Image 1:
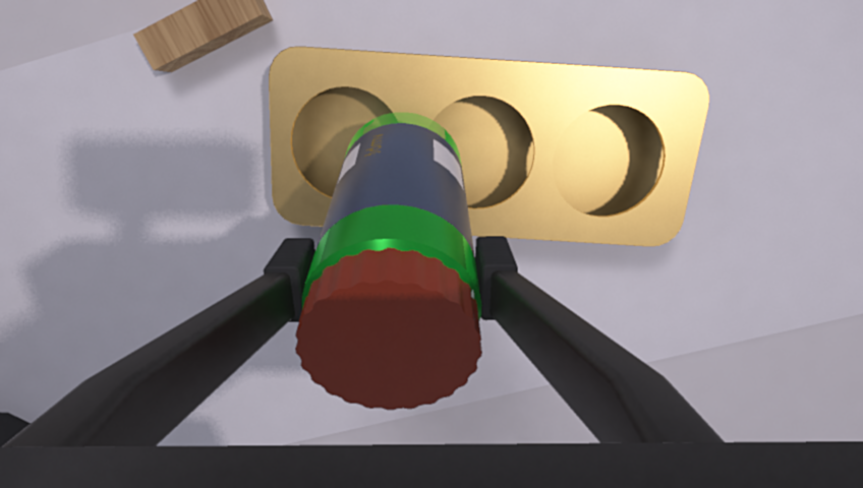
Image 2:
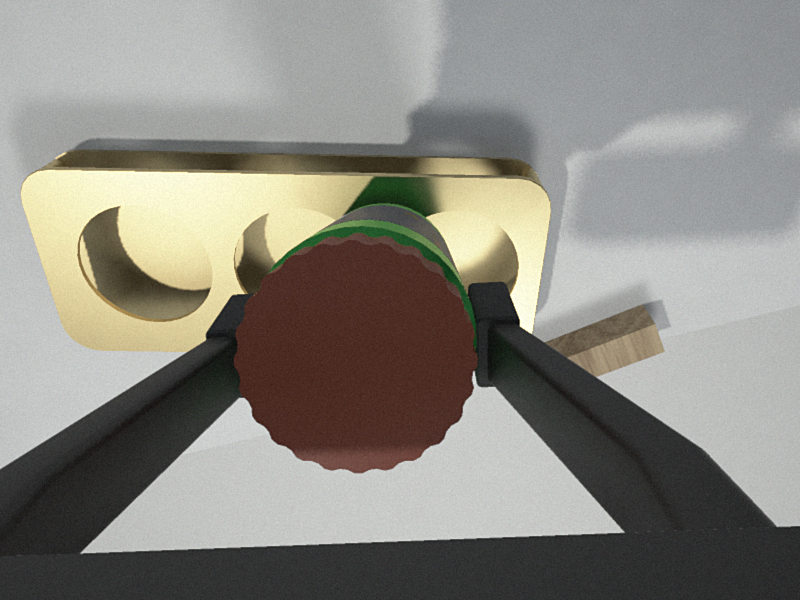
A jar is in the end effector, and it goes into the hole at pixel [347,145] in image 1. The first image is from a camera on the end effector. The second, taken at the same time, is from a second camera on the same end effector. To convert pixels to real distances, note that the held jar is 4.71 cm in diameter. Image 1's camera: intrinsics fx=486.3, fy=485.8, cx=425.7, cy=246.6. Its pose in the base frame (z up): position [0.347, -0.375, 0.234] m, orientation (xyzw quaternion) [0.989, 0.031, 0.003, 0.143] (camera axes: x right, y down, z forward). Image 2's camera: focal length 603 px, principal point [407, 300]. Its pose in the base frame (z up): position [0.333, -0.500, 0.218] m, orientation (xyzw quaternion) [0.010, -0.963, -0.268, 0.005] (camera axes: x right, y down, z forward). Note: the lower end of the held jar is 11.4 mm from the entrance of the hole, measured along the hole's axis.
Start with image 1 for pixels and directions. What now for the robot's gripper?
Swing the jar's rear end 18.9° up in the image, pivoting on its leading end. Move the jar 25 mm left and 7 mm up in the image. Then push it straight in.
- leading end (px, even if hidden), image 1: [403, 166]
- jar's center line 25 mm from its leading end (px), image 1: [401, 196]
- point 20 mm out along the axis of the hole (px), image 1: [338, 150]
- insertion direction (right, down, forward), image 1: [0.00, -0.28, 0.96]
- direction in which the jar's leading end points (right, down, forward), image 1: [0.00, -0.58, 0.82]
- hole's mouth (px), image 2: [453, 271]
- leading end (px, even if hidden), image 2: [384, 271]
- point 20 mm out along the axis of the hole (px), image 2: [457, 299]
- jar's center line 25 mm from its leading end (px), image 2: [380, 284]
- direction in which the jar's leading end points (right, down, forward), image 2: [0.02, -0.21, 0.98]
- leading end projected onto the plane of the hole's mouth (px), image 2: [385, 256]
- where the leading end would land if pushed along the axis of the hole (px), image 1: [404, 163]
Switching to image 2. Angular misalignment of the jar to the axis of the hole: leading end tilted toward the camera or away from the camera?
away
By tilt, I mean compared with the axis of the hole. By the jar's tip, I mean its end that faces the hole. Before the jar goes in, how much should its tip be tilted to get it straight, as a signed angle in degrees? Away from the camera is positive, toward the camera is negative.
-18.9°
